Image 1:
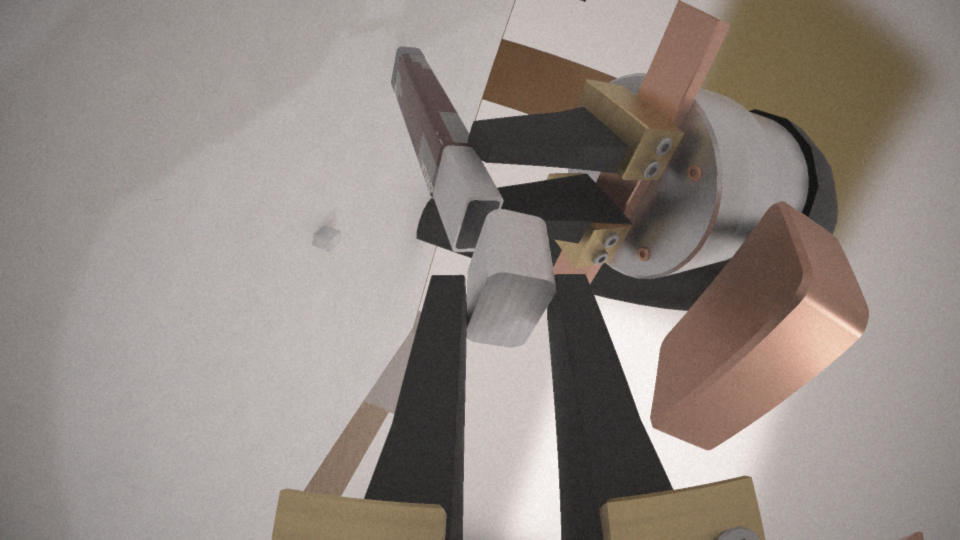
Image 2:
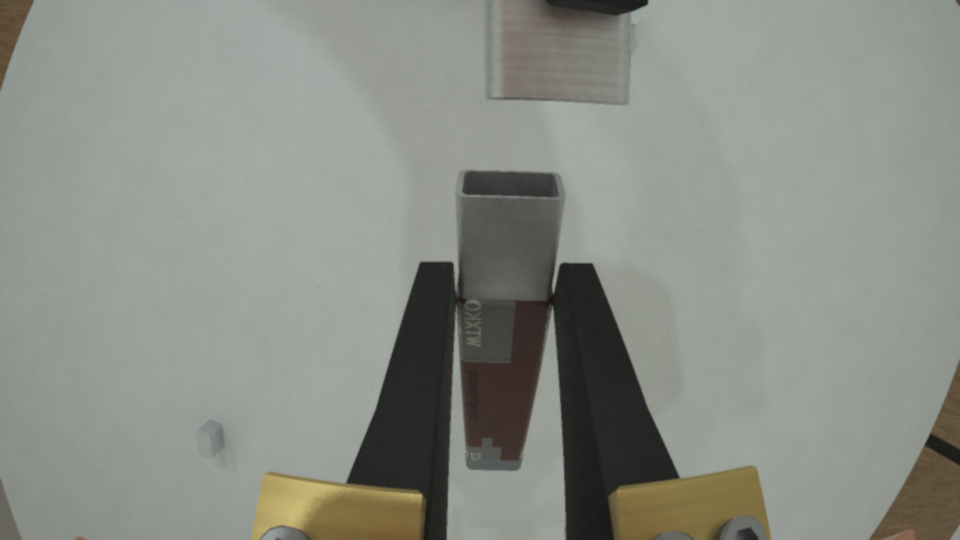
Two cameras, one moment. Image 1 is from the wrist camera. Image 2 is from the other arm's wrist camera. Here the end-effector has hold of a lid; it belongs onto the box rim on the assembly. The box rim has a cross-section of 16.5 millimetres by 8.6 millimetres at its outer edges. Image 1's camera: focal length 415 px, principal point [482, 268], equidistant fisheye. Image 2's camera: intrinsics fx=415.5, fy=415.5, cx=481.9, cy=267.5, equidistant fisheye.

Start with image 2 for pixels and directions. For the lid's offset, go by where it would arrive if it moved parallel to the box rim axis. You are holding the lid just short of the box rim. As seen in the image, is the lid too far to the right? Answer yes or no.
Yes
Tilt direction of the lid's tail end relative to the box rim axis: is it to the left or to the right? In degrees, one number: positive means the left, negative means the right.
3
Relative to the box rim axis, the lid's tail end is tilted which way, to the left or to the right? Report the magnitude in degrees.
3° left
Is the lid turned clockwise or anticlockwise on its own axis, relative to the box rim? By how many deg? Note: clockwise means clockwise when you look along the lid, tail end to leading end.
0°
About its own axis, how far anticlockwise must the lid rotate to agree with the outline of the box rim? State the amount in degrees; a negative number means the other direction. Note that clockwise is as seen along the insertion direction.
0
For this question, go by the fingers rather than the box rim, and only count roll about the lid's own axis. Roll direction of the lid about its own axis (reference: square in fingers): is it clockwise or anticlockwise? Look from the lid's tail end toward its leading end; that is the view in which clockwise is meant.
clockwise
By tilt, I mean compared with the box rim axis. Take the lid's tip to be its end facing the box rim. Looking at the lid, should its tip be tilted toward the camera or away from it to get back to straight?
away
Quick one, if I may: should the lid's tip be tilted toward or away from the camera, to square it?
Away
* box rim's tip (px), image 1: [477, 225]
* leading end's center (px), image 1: [505, 249]
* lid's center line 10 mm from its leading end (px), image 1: [506, 288]
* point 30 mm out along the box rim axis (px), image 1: [525, 335]
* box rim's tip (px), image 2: [510, 183]
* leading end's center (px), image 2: [554, 101]
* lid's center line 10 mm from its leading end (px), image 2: [555, 31]
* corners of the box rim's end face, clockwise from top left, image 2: [459, 169], [559, 172], [566, 199], [454, 196]
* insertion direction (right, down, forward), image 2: [-0.01, 0.75, 0.66]
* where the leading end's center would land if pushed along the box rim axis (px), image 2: [546, 184]
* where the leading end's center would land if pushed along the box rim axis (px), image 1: [483, 206]
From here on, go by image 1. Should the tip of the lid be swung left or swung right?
It should be swung left.
